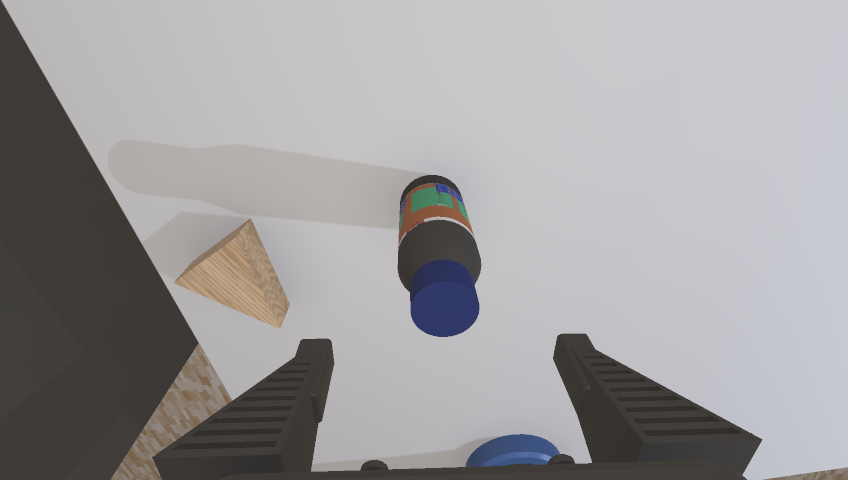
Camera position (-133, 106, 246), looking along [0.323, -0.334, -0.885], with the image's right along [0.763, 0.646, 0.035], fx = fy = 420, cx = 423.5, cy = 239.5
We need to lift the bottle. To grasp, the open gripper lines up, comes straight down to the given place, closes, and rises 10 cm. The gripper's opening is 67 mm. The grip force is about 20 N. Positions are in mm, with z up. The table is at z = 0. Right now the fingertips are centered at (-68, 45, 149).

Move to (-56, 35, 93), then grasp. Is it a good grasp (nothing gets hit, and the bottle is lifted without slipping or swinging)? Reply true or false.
true

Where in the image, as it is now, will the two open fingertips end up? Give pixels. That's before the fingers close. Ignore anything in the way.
(364, 289) and (517, 286)

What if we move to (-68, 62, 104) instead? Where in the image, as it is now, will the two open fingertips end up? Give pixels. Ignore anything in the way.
(377, 241) and (551, 239)

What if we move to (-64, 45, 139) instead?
(350, 337) and (554, 333)

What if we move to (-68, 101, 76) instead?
(440, 143) and (601, 142)

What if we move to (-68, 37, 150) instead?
(317, 368) and (535, 363)
